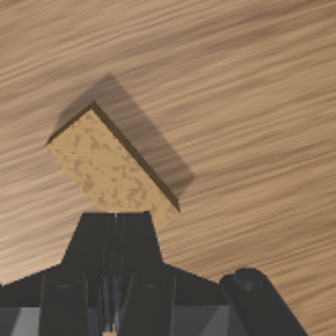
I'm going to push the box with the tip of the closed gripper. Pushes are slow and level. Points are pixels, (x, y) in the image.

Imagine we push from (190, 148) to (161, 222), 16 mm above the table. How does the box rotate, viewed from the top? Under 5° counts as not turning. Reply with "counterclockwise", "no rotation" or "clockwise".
clockwise
